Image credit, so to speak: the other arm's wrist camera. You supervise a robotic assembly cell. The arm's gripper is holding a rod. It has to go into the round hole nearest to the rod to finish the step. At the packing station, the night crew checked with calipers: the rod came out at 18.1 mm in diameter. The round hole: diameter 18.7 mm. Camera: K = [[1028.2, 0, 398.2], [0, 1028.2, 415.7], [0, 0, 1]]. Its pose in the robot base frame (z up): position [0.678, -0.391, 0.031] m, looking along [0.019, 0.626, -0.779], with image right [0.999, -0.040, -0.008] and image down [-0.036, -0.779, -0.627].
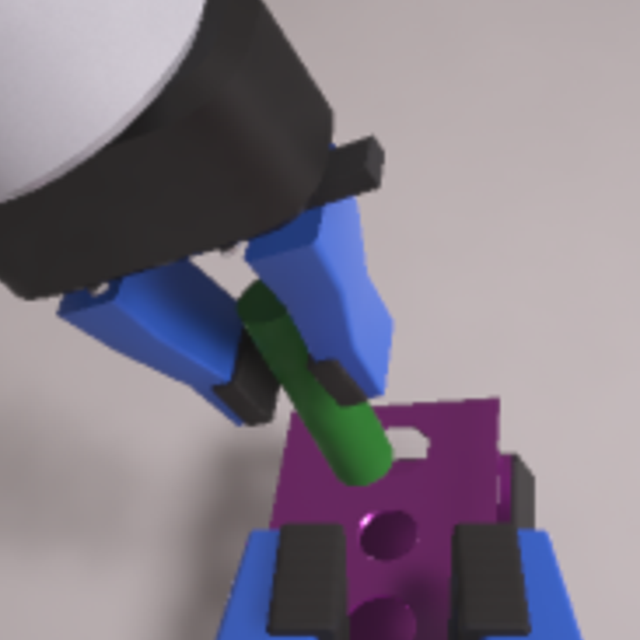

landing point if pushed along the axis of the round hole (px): [392, 533]

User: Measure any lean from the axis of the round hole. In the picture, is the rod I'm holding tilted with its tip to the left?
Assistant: No

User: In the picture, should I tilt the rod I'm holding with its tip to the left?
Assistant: Yes

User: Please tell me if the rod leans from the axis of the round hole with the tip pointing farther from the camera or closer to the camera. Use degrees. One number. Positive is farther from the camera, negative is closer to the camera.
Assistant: -4

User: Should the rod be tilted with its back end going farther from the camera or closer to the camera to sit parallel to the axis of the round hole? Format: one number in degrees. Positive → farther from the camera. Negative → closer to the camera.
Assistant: -4
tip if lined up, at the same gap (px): [359, 461]
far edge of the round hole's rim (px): [379, 511]
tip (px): [363, 460]
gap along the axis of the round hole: 38.3 mm

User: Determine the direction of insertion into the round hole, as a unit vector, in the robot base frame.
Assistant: [0.20, -0.02, -0.98]

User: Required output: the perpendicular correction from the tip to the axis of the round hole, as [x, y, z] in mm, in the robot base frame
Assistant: [-1.2, 0.2, -0.2]
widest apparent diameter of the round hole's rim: 60 px
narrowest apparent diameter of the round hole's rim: 49 px
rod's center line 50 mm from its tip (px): [296, 341]
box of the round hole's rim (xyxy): [359, 508, 417, 559]
